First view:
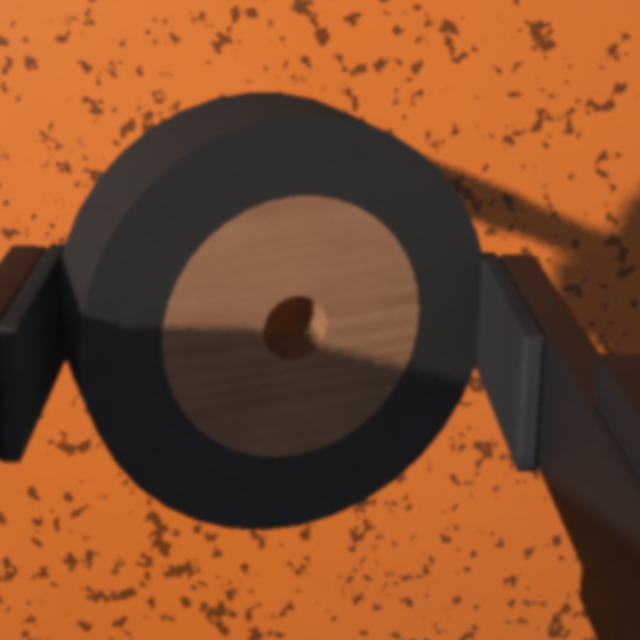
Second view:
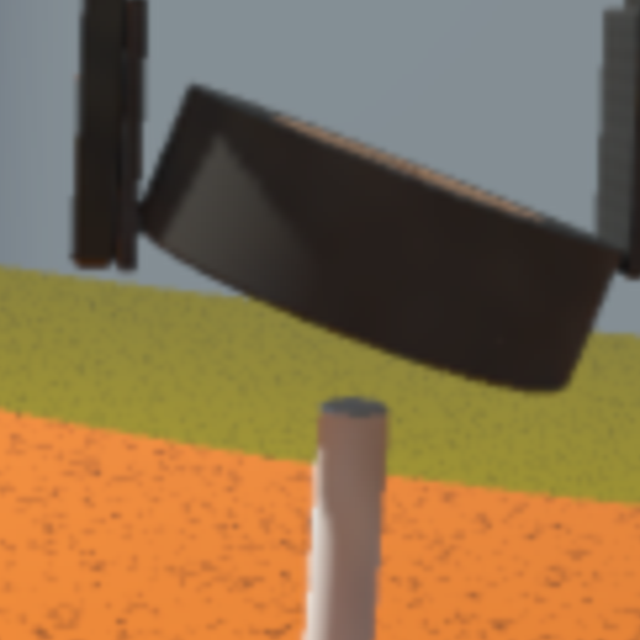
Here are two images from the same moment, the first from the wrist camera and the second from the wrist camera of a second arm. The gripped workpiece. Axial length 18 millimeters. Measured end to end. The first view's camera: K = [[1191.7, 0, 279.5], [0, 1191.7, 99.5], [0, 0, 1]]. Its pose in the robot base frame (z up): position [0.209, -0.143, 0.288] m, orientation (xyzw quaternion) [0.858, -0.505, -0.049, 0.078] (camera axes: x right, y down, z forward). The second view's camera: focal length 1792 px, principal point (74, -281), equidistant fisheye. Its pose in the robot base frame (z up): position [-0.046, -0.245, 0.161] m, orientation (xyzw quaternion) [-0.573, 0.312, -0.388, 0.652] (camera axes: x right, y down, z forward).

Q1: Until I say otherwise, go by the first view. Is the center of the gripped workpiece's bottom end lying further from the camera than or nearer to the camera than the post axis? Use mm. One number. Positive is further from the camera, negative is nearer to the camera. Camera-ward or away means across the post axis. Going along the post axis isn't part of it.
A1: 0.0
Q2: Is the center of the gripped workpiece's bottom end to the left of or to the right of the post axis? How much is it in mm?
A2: Left, 1.3 mm
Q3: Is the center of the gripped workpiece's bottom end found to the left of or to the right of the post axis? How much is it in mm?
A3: Left, 1.3 mm
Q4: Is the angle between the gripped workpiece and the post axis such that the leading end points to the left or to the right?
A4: Left
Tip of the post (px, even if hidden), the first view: (262, 257)
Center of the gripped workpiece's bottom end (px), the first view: (251, 283)
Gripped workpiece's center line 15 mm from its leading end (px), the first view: (286, 319)
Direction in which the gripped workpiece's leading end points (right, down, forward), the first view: [-0.33, -0.18, 0.93]
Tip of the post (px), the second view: (354, 404)
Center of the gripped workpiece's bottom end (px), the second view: (348, 307)
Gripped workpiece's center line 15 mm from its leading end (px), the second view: (395, 193)
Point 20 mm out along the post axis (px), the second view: (362, 244)
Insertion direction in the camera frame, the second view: [-0.04, 0.99, -0.15]
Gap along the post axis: 12.2 mm
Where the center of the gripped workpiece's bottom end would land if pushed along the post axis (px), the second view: (343, 404)
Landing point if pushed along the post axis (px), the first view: (253, 257)
